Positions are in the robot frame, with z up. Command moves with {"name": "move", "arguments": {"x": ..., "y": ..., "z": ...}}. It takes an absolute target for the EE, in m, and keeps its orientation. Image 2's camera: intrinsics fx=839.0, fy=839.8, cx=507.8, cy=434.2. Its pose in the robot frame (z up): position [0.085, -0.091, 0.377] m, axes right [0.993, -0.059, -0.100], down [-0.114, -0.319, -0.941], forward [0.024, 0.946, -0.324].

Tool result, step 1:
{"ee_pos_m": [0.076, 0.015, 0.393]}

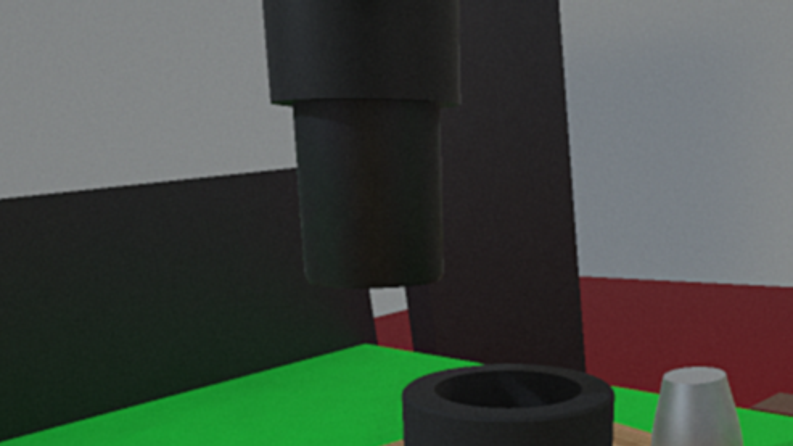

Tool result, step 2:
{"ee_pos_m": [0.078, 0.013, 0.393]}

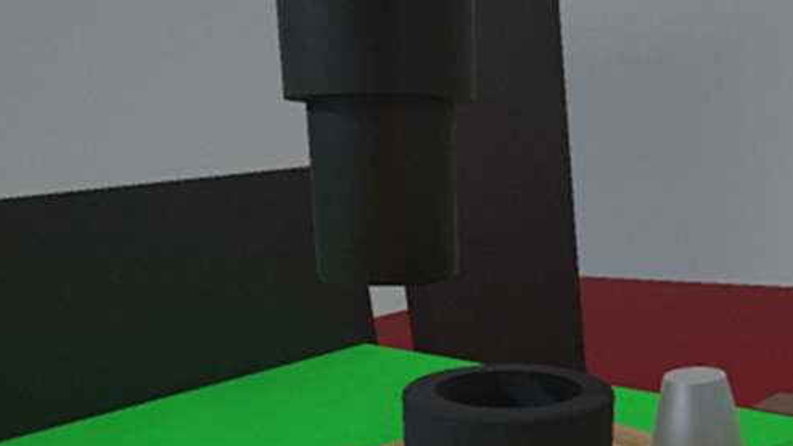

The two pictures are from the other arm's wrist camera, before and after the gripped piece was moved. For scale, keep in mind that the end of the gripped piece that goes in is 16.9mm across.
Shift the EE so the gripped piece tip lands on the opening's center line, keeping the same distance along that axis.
{"name": "move", "arguments": {"x": 0.093, "y": 0.015, "z": 0.392}}
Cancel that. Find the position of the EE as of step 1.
[0.076, 0.015, 0.393]
